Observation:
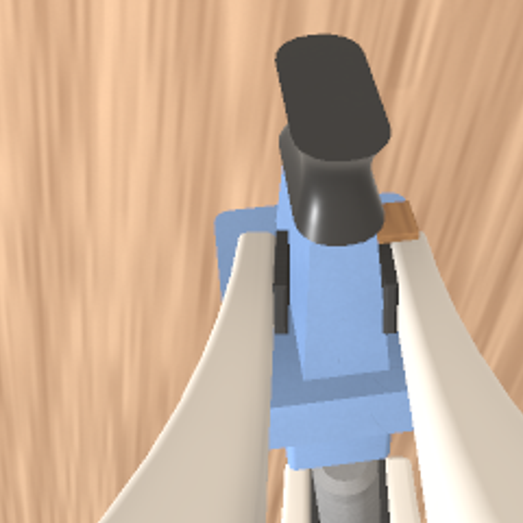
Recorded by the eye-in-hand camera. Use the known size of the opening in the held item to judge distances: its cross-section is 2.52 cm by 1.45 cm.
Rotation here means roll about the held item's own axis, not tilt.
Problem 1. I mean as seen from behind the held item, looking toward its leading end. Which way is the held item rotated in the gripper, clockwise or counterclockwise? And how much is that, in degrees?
8° counterclockwise
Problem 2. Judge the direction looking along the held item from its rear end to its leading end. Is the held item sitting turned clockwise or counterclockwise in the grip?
Counterclockwise
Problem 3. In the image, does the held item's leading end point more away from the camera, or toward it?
Away
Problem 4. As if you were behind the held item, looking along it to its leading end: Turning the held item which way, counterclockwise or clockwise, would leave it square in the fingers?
Clockwise
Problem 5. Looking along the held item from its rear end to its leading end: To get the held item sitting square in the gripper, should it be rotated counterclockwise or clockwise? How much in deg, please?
8° clockwise
